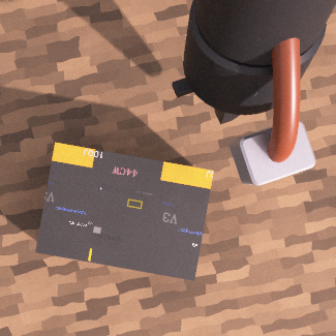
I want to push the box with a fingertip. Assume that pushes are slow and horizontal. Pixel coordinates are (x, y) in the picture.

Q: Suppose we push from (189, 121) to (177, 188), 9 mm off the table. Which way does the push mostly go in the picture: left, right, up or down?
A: down

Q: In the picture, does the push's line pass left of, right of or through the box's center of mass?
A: Right of it

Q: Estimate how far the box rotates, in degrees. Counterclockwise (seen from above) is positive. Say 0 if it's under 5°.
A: -14
